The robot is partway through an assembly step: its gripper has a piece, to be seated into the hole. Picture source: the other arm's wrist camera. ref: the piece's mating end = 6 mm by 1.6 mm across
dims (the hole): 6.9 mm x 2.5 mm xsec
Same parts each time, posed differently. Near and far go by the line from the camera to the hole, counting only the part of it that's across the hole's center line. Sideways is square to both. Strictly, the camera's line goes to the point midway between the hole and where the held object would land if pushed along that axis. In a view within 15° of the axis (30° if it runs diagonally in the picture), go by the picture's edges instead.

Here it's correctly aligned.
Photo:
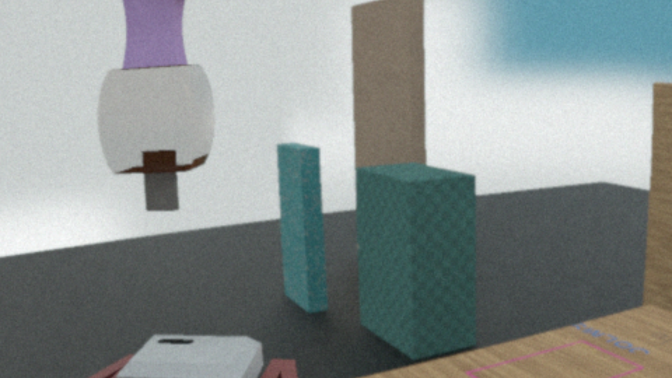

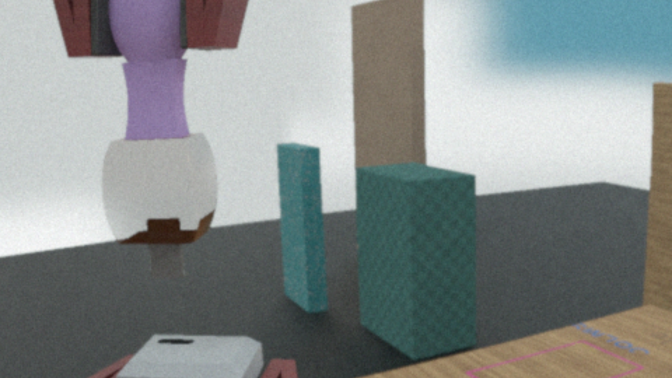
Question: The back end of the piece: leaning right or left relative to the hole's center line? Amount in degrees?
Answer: 0 degrees

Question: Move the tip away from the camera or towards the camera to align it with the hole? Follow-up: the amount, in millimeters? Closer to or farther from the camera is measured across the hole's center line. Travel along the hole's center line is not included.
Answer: 0.2 mm away

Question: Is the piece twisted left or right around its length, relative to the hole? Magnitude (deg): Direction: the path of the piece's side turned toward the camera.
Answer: 0 degrees

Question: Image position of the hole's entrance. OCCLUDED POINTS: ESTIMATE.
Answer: (175, 341)

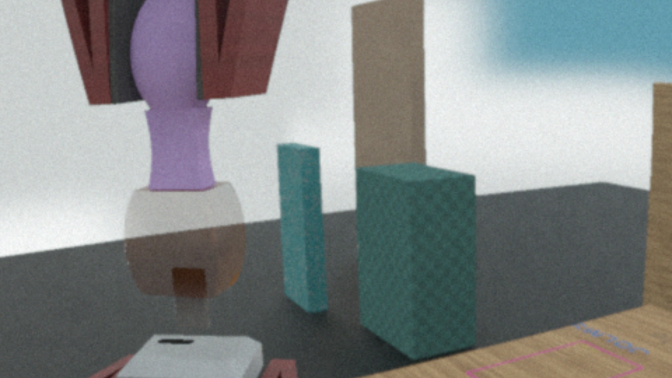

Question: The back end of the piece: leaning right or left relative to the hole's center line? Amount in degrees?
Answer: 0 degrees

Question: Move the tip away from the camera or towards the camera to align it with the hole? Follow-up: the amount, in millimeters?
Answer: 4.7 mm away

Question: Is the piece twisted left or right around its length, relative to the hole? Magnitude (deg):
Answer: 8 degrees left

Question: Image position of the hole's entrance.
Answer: (175, 341)

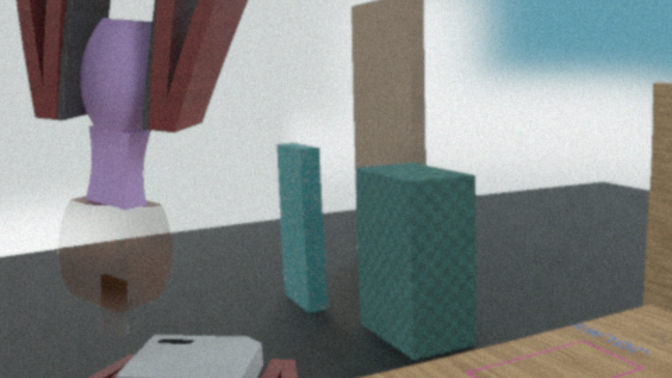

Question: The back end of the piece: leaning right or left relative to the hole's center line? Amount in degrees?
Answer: 7 degrees right

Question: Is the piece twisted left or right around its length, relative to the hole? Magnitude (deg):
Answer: 20 degrees left

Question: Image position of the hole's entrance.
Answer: (175, 341)
